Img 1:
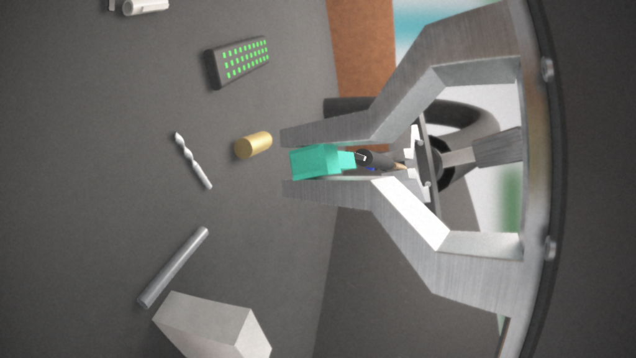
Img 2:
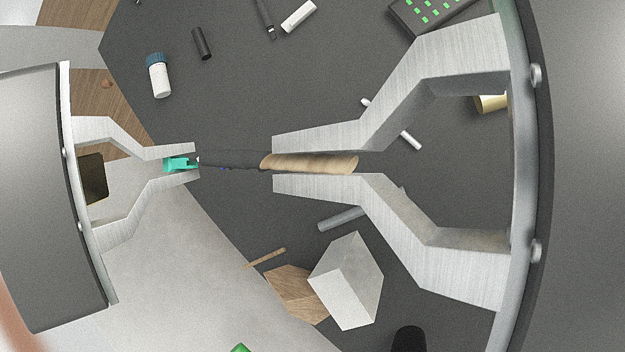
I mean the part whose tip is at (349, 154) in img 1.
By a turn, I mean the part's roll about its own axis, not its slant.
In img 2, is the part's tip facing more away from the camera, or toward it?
away
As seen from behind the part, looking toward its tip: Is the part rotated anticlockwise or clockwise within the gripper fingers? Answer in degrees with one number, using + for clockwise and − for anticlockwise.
-30
